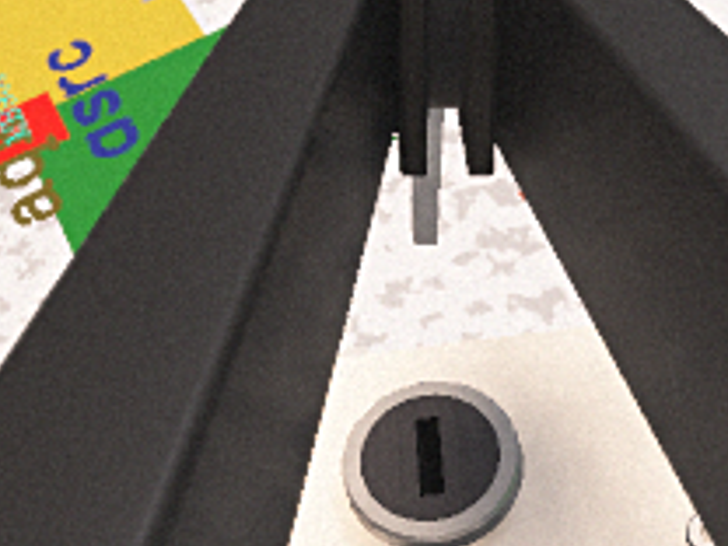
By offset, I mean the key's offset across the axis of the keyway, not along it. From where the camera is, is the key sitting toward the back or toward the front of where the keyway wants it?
back

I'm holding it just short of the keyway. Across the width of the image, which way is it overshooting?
To the right.

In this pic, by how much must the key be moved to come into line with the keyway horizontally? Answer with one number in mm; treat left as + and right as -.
+4.8 mm

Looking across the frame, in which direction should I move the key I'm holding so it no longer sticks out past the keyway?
To the left.

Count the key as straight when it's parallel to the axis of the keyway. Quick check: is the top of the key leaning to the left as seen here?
No.

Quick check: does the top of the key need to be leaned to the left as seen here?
Yes.

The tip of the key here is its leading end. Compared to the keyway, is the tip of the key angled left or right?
Left.
